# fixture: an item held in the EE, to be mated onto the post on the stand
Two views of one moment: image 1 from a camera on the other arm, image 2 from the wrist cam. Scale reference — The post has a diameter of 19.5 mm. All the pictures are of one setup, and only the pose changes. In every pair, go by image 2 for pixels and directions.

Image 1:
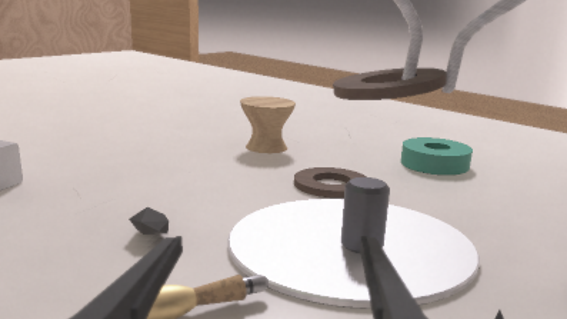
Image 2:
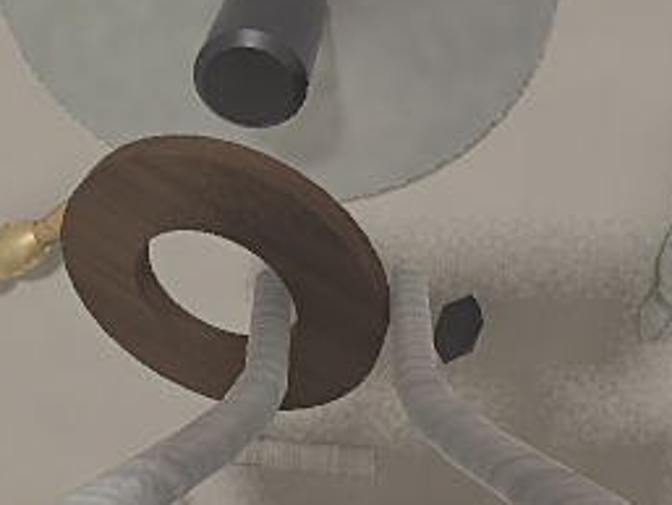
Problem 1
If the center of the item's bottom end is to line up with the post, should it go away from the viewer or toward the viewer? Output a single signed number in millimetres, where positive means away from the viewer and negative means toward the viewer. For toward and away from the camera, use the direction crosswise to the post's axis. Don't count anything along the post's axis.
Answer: -1
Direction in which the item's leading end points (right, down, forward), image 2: [0.27, -0.67, 0.69]
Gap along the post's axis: 41 mm

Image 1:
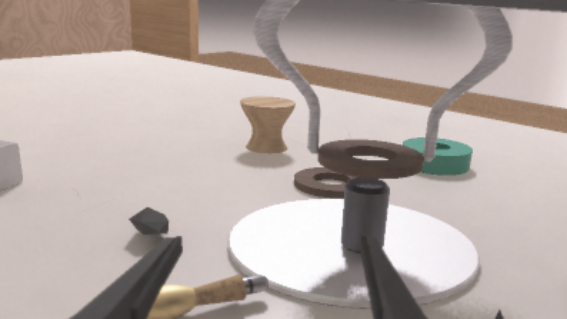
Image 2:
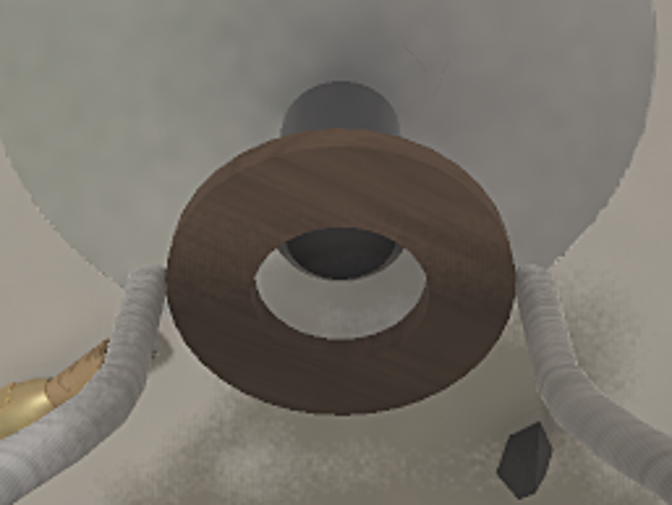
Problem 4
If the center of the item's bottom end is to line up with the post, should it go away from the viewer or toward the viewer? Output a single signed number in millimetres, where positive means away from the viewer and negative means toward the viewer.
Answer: 0
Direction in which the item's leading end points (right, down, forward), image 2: [-0.01, -0.64, 0.77]
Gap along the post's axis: 9 mm

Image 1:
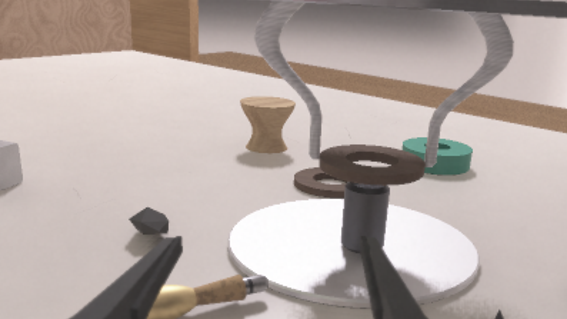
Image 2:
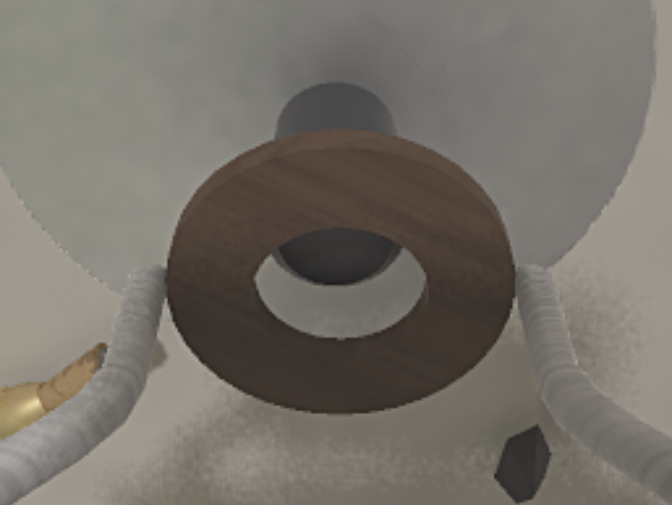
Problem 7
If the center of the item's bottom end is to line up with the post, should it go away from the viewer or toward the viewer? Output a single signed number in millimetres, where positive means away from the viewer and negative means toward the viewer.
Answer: -1
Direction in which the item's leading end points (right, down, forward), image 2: [-0.01, -0.64, 0.77]
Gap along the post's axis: 6 mm

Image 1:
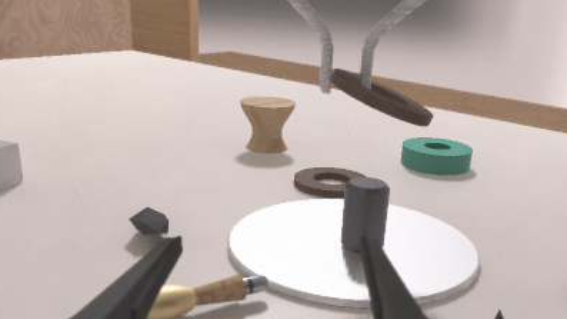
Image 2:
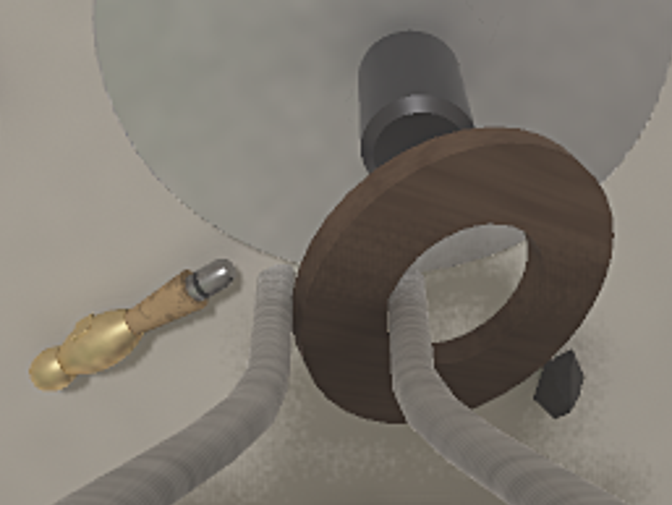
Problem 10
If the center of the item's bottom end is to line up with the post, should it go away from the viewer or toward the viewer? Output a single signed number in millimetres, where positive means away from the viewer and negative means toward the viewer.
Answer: 2
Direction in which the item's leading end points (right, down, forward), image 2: [-0.35, -0.59, 0.73]
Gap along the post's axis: 34 mm

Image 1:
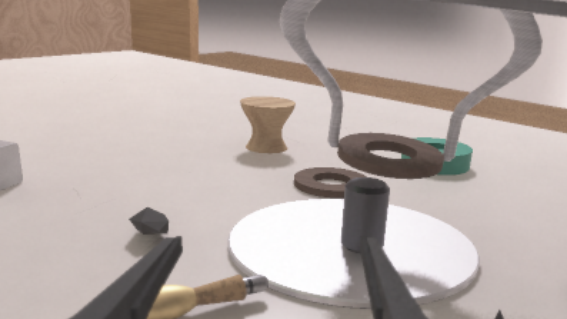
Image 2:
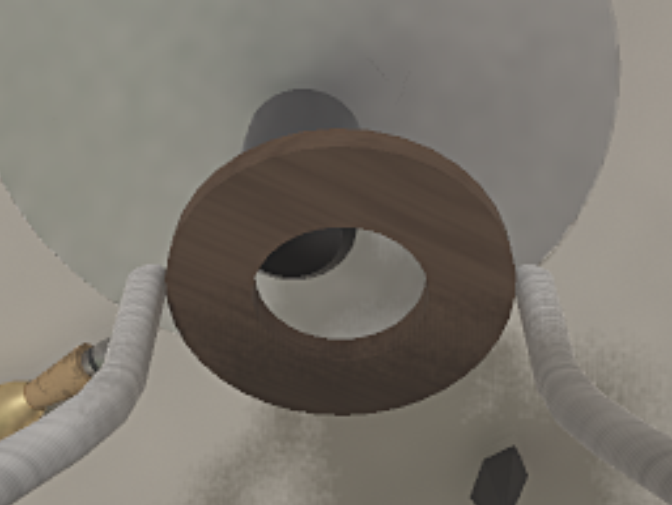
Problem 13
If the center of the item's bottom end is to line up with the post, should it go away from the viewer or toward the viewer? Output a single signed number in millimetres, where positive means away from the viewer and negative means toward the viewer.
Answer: 2
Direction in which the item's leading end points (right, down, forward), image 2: [-0.01, -0.64, 0.77]
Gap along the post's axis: 11 mm
